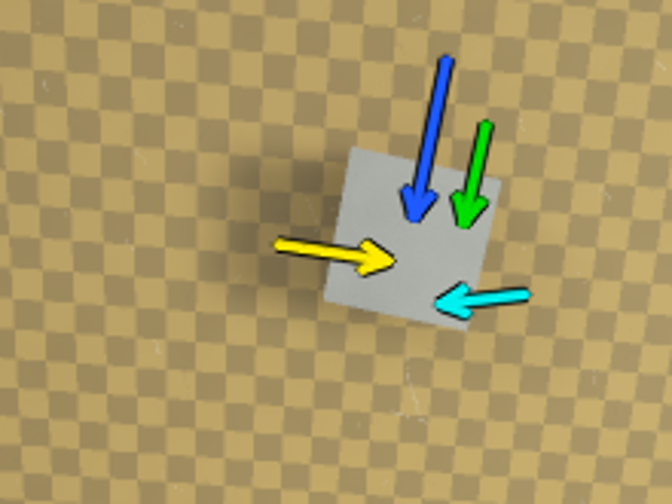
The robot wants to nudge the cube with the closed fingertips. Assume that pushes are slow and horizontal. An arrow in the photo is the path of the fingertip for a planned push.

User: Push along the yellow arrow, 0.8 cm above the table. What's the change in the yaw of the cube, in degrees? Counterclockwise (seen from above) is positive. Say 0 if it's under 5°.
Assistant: 14
